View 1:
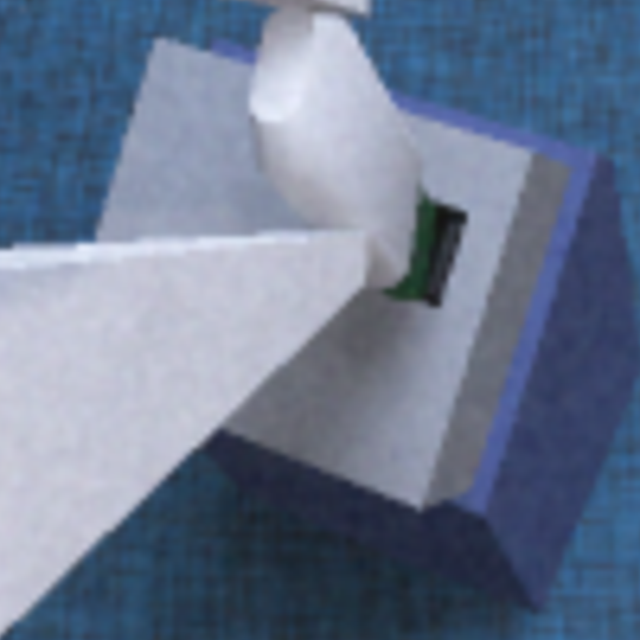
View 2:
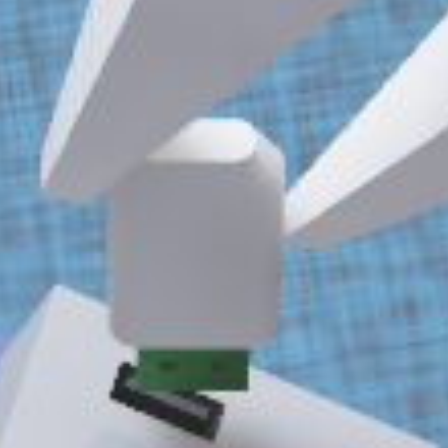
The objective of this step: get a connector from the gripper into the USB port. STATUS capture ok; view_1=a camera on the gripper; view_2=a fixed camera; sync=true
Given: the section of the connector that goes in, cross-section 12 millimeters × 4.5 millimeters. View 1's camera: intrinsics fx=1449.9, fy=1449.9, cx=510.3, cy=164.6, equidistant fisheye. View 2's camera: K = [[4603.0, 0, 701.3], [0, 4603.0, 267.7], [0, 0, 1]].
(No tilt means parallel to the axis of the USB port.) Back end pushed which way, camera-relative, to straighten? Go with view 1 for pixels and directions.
Away from the camera.
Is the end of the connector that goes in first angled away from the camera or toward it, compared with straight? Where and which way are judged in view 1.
away
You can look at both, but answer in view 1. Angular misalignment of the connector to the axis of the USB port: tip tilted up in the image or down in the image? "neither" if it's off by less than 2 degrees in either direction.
down
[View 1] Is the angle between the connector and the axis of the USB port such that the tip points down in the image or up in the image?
down
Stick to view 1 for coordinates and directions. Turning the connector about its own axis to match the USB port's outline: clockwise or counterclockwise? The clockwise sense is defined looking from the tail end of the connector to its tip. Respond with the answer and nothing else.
clockwise
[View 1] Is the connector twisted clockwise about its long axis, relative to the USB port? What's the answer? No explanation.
no
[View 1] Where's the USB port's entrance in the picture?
x=435, y=254
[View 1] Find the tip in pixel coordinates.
x=411, y=252
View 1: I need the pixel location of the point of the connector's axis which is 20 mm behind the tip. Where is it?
x=366, y=187
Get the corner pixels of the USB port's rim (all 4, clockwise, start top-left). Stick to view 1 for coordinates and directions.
x=432, y=200, x=469, y=212, x=439, y=309, x=402, y=296
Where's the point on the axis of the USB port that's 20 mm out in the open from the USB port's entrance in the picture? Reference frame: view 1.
x=376, y=248
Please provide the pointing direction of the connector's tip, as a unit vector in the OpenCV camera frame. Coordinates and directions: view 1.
[0.18, 0.40, 0.90]
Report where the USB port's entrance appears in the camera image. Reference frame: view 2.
x=167, y=401
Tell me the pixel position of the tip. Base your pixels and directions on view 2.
x=192, y=374
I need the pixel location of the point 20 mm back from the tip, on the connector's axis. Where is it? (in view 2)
x=194, y=282
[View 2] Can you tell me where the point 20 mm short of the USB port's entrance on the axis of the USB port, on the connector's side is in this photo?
x=228, y=330
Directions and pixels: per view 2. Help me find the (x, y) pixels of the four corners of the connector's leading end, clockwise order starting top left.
x=136, y=356, x=247, y=355, x=248, y=392, x=136, y=393
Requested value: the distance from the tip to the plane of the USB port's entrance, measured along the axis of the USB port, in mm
8.2
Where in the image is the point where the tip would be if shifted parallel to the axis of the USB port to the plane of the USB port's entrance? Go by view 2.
x=168, y=402
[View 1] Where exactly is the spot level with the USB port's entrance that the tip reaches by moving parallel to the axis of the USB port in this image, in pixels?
x=434, y=255
